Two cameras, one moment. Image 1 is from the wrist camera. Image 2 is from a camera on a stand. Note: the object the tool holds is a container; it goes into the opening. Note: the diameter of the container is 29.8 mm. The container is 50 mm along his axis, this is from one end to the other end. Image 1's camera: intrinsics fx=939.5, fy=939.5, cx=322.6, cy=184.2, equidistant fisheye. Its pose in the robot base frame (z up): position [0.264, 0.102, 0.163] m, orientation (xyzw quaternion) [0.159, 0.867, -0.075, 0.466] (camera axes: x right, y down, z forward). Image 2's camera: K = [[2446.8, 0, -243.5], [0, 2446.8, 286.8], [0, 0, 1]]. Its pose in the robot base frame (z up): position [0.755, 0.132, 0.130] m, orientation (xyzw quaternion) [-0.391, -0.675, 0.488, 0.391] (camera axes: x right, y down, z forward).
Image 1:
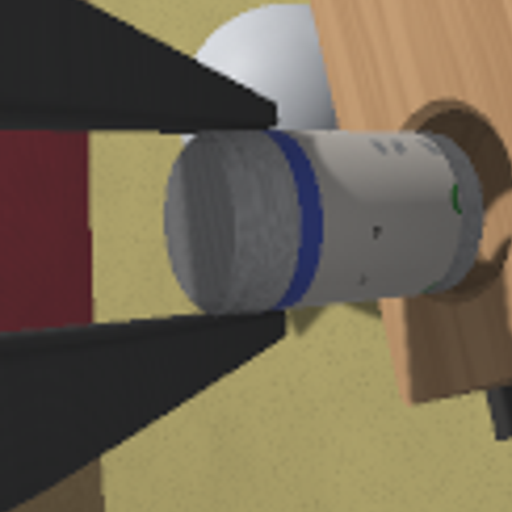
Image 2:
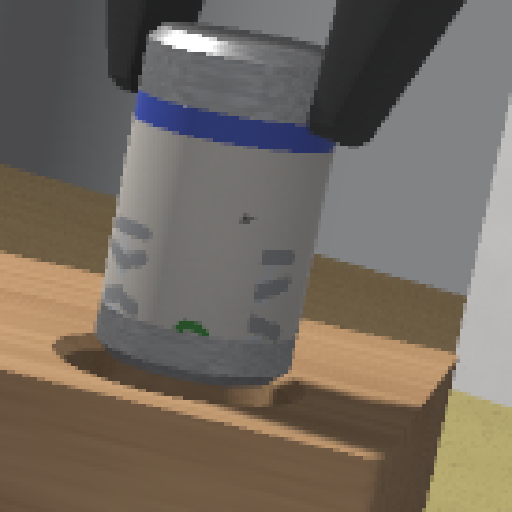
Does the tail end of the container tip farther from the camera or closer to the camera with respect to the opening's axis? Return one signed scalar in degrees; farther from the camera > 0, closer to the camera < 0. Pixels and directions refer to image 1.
0
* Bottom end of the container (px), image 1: x=437, y=212
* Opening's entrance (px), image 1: x=444, y=201
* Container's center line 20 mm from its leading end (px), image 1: x=350, y=216
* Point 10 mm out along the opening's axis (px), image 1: x=403, y=203
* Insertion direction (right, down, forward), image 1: [0.83, -0.02, 0.55]
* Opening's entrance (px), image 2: x=178, y=368
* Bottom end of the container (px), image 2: x=189, y=362
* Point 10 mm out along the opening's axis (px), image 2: x=190, y=305
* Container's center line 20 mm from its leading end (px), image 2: x=213, y=234
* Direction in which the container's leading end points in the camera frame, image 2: [-0.15, 0.97, 0.22]
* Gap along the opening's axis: 1.5 mm
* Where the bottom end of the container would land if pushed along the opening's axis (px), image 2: x=187, y=371
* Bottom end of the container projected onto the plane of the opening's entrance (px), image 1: x=443, y=212
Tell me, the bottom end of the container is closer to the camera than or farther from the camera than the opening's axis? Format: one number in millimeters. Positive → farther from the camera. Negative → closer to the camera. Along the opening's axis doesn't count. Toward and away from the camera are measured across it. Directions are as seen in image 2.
-1.4
